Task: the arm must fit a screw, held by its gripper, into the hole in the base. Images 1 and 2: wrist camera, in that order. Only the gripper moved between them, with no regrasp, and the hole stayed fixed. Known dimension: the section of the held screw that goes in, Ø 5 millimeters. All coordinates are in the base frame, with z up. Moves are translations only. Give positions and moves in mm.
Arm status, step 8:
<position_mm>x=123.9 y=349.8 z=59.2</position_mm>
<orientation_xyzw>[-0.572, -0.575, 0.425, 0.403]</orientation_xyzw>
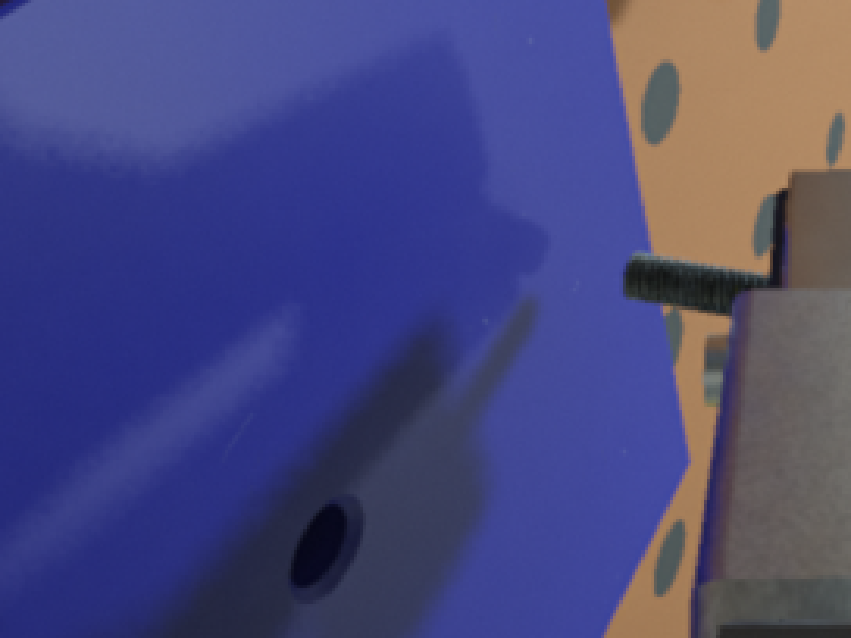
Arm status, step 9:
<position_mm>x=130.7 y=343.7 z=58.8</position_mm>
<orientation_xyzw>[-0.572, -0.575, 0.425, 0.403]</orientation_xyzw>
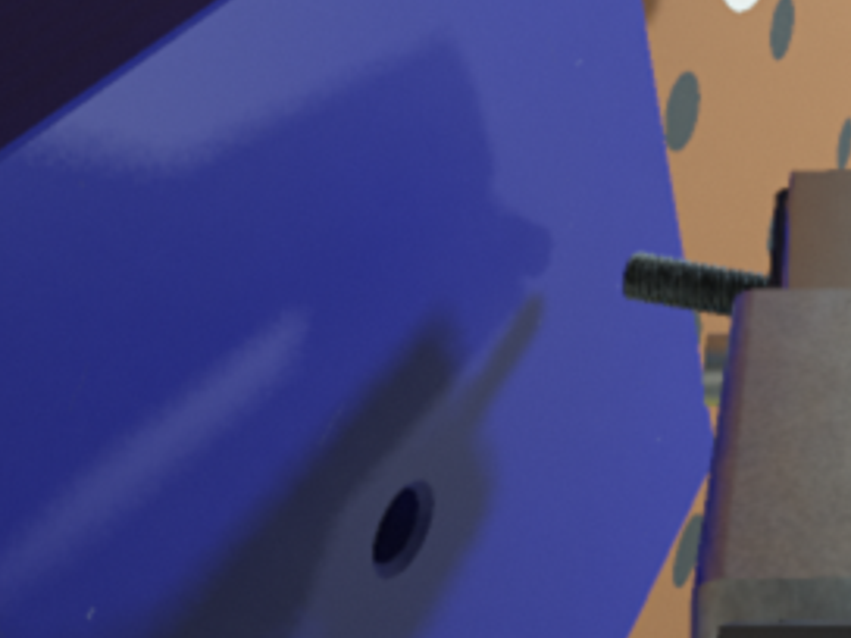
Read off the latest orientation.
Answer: [-0.572, -0.575, 0.425, 0.403]
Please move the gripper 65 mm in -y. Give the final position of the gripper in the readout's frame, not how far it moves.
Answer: x=130.7 y=278.7 z=58.8
